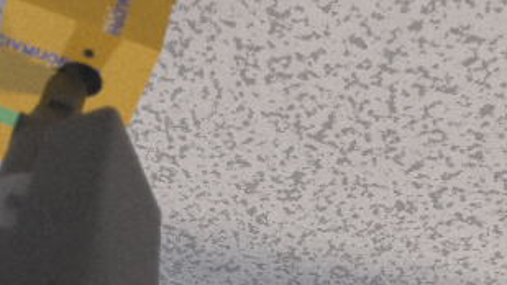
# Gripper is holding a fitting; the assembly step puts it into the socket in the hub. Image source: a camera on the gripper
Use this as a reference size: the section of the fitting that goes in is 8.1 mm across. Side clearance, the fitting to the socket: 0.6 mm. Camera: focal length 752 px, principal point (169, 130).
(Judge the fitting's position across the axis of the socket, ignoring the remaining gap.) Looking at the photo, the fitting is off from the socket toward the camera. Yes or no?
No
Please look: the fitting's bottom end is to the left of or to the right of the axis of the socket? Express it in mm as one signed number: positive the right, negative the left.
-2
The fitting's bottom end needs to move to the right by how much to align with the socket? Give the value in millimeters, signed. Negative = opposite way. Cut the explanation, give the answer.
2
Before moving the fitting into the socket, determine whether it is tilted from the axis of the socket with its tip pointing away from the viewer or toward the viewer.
Away
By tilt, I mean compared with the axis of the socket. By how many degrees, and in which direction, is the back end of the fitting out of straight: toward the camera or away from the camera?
20.0°, toward the camera
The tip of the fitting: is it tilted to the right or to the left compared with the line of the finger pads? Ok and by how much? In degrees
0.0°
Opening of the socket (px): (79, 79)
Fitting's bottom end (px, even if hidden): (66, 90)
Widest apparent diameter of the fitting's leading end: 40 px
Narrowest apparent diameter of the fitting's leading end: 36 px
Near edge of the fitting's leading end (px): (72, 73)
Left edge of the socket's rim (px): (57, 71)
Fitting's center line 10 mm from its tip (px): (58, 112)
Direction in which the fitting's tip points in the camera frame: [0.01, -0.44, 0.90]
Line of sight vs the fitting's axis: 24.7°
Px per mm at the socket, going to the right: 5.2
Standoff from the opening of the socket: 3 mm
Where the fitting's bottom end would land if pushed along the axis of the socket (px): (70, 80)
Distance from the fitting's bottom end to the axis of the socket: 2 mm
